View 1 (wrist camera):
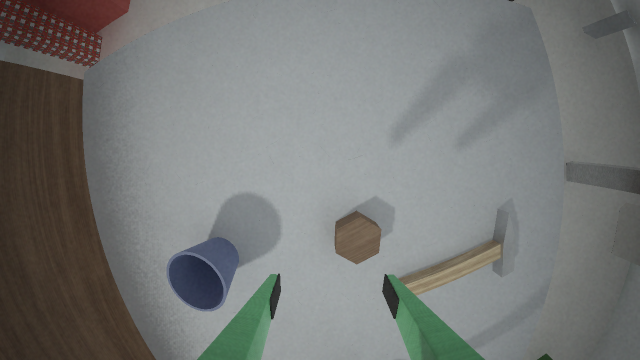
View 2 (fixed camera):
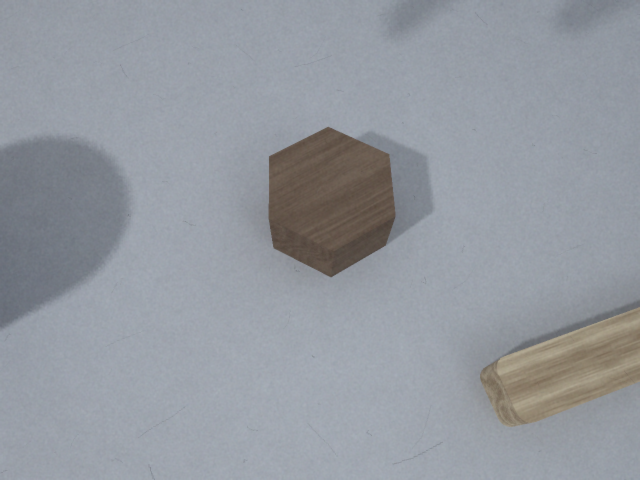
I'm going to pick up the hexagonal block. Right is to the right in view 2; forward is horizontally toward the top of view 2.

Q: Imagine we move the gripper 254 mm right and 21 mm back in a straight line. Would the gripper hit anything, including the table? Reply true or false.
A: false
